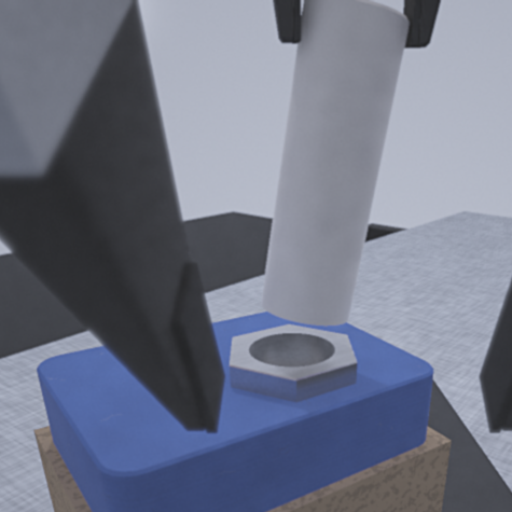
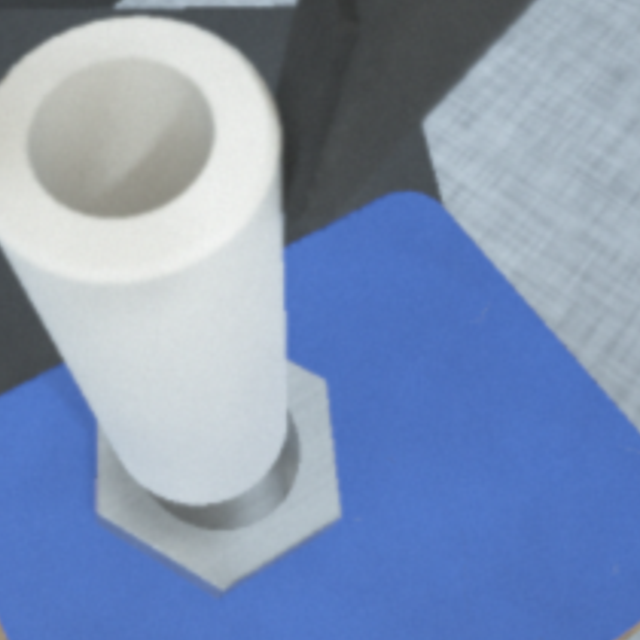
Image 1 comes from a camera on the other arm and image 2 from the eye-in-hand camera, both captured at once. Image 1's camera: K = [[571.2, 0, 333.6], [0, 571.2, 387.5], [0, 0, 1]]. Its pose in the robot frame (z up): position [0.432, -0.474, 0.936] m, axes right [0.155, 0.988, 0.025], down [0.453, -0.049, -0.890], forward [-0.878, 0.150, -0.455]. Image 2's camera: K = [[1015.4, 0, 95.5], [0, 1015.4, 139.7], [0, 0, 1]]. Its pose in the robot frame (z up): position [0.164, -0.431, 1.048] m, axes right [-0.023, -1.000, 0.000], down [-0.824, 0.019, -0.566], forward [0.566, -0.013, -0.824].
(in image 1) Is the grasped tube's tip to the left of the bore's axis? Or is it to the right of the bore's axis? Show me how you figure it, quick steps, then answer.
Tip at [305, 310], bore at [292, 348]
Gap along the axis ≈ 15.8 mm
Pushed straight in, it lands at [305, 349]
Its miss has a component of 13.1 px to the right
Scale that way ≈ 2.59 px/mm
Offset = 13.1 / 2.59 = 5.1 mm
=> right
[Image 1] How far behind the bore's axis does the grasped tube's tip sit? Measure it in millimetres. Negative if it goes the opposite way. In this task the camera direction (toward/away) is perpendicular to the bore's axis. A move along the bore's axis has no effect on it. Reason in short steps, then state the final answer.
Image 1: tip at [305, 310], bore at [292, 348]
Image 2: tip at [196, 411], bore at [215, 443]
Let g be the gap along the axis, d the offset away from image 1's camera, and s the offset to the right in image 1
s ≈ 5.1 mm
In image 1 it looks 14.3 mm out along the axis: 0.92 g + 0.39 d = 14.3
In image 2 it looks 4.2 mm out along the axis: 0.33 g - 0.91 d - 0.26 s = 4.2
Solving: g = 15.7 mm, d = -0.4 mm
=> -0.4
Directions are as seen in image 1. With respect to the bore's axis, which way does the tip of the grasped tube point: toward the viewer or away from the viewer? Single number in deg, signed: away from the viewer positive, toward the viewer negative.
-3
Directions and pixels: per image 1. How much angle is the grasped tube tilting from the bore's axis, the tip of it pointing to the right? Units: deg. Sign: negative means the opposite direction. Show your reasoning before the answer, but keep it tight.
Tip at [305, 310]
50 mm back along its center line: [329, 170]
If it were straight, that would be at [305, 168]
The difference has a component of 24.2 px to the right
At about 2.96 px/mm, that's 24.2 / 2.96 = 8.2 mm
Its rear end leans asin(8.2 / 50) = 9° that way, so its tip points to the left
=> -9
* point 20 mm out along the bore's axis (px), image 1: [291, 299]
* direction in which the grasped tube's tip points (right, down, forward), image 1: [-0.18, 0.90, 0.39]
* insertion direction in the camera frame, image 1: [-0.02, 0.89, 0.45]
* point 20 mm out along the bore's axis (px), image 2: [226, 407]
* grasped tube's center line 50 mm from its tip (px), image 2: [167, 307]
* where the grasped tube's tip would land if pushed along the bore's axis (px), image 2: [190, 439]
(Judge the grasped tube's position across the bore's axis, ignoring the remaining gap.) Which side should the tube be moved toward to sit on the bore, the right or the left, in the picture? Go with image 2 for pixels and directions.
right
